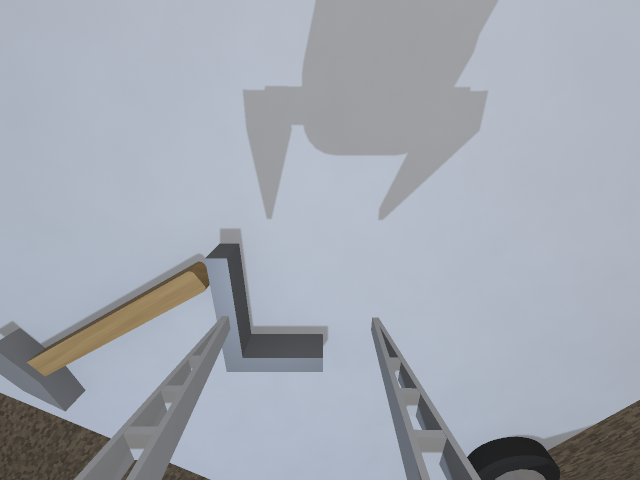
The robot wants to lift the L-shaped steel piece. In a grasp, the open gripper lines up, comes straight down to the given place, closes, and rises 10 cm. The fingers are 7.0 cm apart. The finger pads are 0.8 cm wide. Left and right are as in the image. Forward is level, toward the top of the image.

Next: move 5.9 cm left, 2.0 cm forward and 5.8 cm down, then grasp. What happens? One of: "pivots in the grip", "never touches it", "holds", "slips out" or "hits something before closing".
never touches it

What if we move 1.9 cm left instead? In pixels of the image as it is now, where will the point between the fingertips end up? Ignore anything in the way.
[262, 322]

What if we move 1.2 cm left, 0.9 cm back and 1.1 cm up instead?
[272, 355]

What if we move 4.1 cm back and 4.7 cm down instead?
[307, 324]

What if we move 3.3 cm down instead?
[304, 287]
